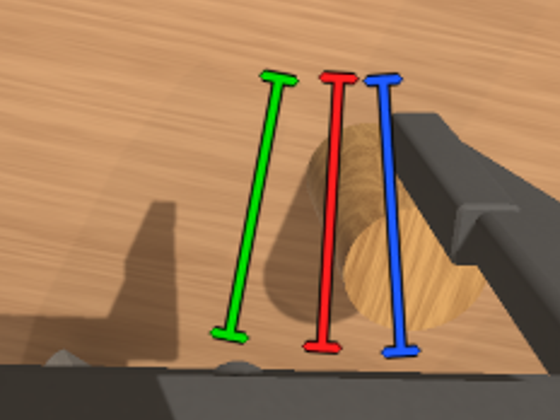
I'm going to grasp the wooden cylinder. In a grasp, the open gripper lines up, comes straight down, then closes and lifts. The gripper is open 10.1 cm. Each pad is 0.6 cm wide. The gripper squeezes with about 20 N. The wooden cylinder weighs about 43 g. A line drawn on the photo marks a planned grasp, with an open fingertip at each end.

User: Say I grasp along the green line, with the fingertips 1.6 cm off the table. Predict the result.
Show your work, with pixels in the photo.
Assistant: Open fingertips: (229, 335) and (279, 78)
Way in: clear.
Between the pads: nothing. They close 1.7 cm to the side of it.
Answer: The fingers miss it, and close on air.
